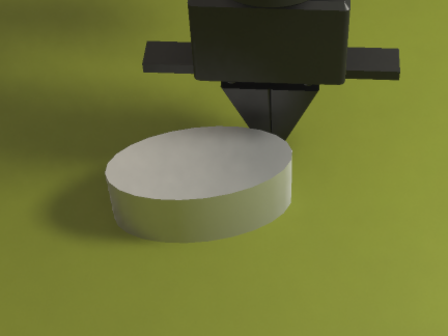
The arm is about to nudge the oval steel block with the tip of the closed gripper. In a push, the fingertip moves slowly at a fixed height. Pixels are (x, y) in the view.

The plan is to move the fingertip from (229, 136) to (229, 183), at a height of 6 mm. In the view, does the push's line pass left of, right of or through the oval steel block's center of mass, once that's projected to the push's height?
Right of it

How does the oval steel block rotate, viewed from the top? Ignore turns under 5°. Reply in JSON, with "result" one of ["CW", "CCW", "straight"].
{"result": "CW"}
